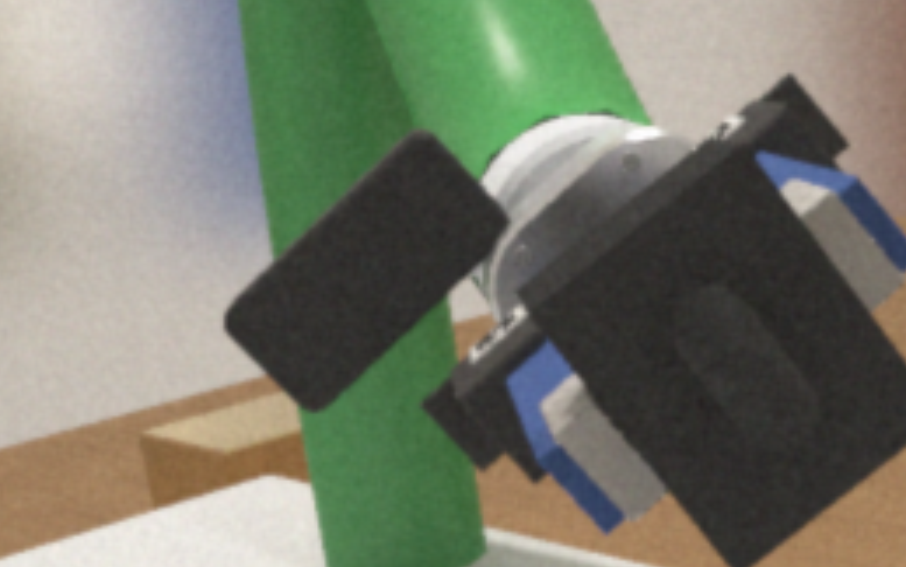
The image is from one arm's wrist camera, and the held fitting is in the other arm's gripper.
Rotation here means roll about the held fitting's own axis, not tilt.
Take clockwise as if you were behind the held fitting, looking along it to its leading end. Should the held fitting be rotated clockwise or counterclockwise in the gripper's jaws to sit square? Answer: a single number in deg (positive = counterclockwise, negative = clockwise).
-4
